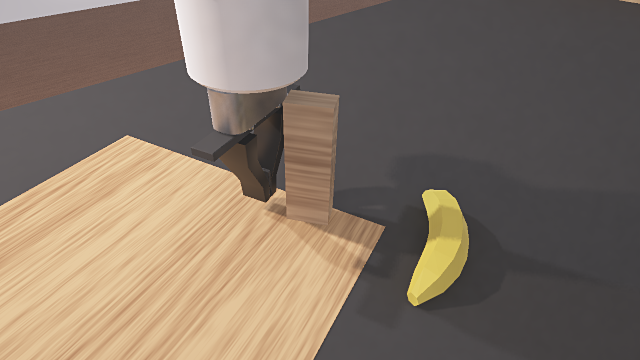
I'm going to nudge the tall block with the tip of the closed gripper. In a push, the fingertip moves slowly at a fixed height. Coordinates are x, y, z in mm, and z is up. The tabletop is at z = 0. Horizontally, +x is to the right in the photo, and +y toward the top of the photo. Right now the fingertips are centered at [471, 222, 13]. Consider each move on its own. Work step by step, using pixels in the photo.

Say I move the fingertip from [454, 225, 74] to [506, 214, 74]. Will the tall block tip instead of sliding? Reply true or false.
Center of mass: [310, 162]
Path: [230, 122] to [303, 132]
The push is 74 mm up, and the edge of the base is 16 mm past the center of mass.
Tipping takes table friction over about 0.2, and most tables have more.
Answer: true

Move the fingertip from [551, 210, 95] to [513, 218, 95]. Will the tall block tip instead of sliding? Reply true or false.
Center of mass: [310, 162]
Path: [373, 109] to [314, 102]
The push is 95 mm up, and the edge of the base is 17 mm past the center of mass.
Tipping takes table friction over about 0.2, and most tables have more.
Answer: true

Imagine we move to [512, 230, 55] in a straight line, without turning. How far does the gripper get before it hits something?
Path of the gripper's tip: [259, 193] to [312, 143]
Height above the table: 13 mm to 55 mm
After 18 mm, the body of the gripper hits the tall block at [291, 91].
Answer: About 18 mm
